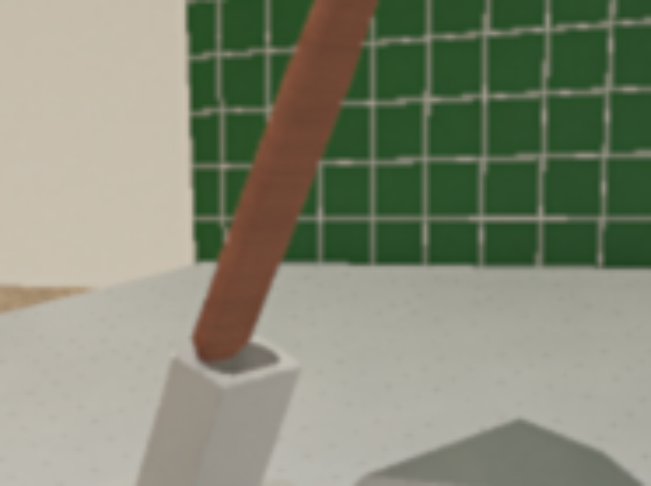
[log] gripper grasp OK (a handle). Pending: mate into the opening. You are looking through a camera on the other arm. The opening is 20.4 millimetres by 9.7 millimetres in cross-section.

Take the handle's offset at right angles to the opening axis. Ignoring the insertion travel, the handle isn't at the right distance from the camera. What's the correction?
Move it farther from the camera.
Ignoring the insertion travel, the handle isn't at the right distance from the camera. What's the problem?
It's too close to the camera.
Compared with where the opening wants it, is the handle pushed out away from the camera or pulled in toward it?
Pulled in
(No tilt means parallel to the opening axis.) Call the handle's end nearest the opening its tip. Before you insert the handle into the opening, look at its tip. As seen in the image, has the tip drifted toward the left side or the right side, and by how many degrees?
The left side, 3 degrees
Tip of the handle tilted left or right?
Left
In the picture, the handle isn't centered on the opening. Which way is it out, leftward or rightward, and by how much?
Leftward, 4.7 mm
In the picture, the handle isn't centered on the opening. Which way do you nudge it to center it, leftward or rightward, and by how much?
Rightward, 4.7 mm
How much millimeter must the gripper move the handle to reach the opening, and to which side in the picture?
4.7 mm to the right
